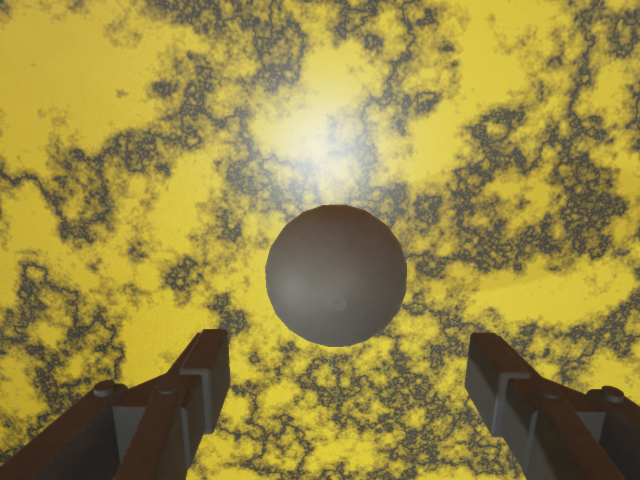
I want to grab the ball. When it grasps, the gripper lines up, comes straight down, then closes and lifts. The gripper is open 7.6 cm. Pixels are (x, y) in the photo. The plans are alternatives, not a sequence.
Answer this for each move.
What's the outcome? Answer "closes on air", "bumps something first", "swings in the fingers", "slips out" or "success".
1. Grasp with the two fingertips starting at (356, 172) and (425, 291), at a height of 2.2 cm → slips out
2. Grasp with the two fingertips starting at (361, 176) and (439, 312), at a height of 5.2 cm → slips out
